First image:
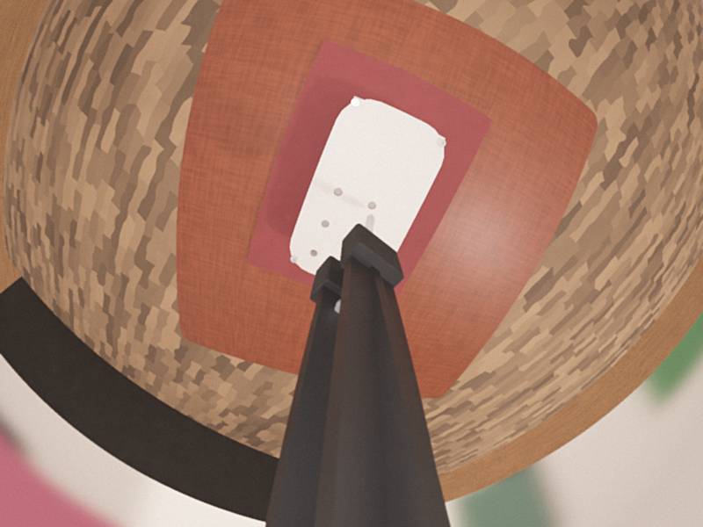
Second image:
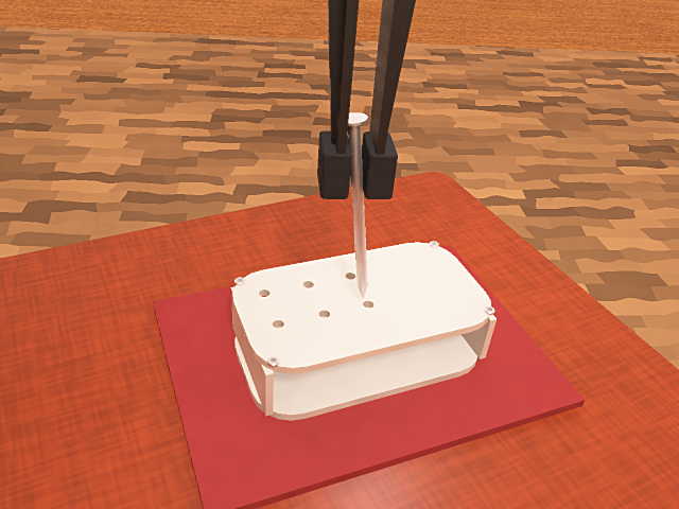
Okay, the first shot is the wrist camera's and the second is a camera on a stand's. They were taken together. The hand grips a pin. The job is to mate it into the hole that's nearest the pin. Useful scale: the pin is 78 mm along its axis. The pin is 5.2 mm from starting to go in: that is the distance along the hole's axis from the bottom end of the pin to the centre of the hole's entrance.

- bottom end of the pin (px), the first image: [371, 214]
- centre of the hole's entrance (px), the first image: [371, 205]
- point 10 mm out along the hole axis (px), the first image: [373, 210]
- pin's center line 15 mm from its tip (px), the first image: [369, 225]
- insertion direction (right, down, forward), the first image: [0.01, -0.46, 0.89]
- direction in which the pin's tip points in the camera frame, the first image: [0.14, -0.50, 0.85]
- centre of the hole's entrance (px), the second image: [368, 304]
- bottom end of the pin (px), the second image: [363, 297]
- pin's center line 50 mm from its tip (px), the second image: [357, 190]
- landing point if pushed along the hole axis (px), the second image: [362, 307]
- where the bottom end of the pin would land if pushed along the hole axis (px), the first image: [371, 211]

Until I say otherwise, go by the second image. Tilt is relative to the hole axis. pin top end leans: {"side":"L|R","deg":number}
{"side":"L","deg":8}

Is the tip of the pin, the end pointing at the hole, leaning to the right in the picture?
Yes

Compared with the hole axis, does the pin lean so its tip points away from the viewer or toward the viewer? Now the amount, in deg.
toward, 2 deg

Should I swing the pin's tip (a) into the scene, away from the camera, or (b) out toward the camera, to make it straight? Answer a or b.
a

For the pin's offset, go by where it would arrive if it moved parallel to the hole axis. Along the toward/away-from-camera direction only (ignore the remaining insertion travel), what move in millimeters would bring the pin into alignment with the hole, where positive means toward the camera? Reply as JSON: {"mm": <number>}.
{"mm": -2.4}

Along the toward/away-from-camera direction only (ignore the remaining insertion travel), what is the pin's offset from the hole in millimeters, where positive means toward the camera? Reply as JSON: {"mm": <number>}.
{"mm": 2.4}

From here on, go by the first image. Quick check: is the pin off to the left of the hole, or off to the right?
It's off to the left.
